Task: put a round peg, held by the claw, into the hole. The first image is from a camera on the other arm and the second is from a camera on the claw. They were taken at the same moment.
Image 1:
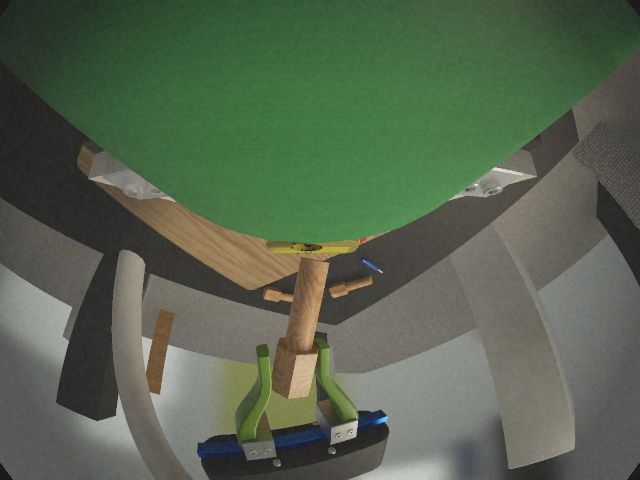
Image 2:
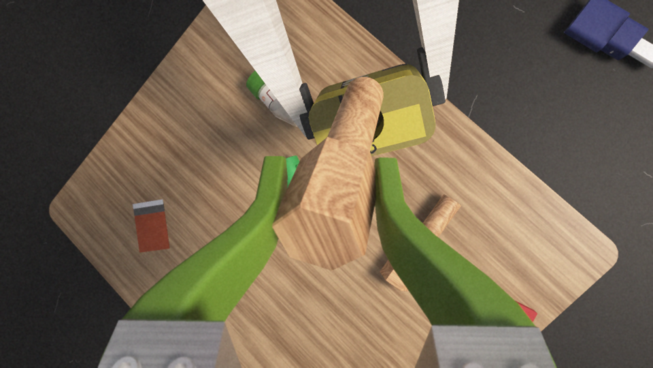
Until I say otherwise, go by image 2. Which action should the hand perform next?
Tilt the round peg's back end 7 degrees right and 16 degrees up in the image, pivoting on its tip. Move the round peg 0.0134 m down in the image. Then push it straight in.
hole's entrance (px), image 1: [306, 247]
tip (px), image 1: [315, 260]
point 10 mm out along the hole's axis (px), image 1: [306, 266]
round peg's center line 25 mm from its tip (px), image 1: [305, 310]
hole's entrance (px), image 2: [362, 122]
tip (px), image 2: [364, 94]
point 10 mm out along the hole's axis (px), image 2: [361, 130]
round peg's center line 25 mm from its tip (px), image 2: [352, 132]
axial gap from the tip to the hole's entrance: 0.0092 m
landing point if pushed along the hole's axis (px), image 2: [364, 89]
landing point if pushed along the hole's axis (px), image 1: [314, 241]
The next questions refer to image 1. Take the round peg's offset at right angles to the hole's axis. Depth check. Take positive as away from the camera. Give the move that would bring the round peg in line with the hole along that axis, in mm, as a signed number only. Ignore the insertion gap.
+12.7
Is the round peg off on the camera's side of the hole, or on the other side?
the camera's side
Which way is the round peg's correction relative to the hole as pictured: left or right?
Left
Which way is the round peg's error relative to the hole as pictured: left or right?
Right
